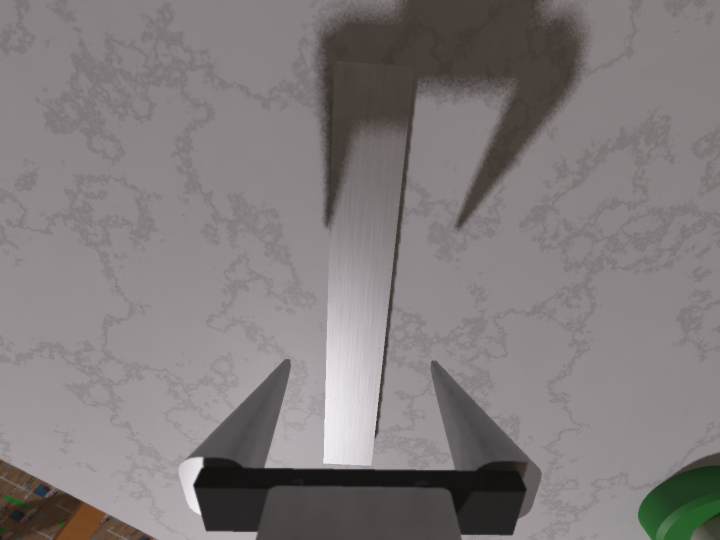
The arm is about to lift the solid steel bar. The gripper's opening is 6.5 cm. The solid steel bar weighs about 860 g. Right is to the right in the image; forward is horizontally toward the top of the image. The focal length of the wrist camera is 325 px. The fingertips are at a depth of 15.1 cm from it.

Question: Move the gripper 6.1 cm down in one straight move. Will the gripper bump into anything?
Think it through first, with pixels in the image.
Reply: Path of the gripper's tip: (360, 363) to (361, 302)
Height above the table: 4.7 cm to -1.4 cm
After 4.7 cm, a finger hits the table at (415, 310).
Answer: Yes.

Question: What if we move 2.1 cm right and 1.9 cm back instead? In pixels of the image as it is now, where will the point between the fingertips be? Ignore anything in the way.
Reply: (404, 396)

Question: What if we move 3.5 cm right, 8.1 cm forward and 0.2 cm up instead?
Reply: (457, 185)

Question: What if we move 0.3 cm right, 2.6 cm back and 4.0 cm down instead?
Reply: (366, 355)
